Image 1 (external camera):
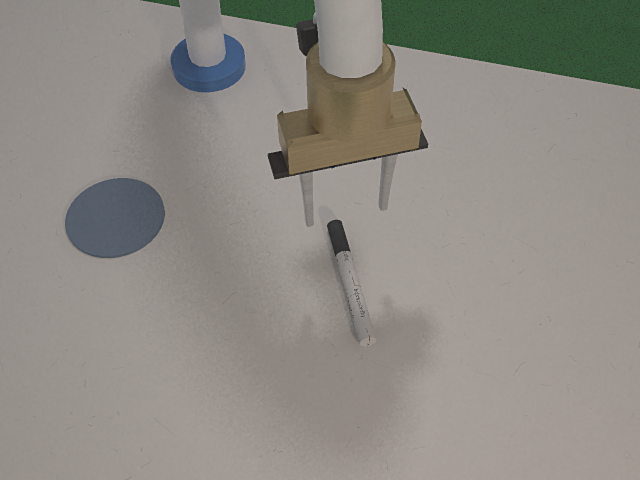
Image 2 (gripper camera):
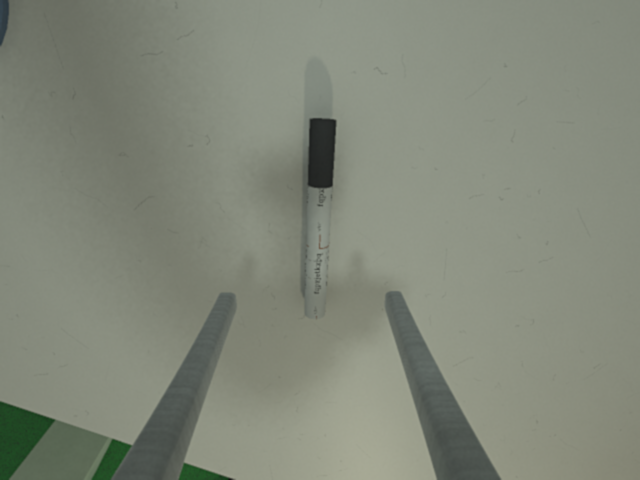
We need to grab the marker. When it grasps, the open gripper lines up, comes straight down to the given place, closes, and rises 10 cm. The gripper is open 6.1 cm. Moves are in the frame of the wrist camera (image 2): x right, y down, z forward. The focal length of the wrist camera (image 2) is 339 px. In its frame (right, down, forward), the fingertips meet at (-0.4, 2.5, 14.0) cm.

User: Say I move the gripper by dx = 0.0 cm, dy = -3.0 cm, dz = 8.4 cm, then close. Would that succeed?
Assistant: No
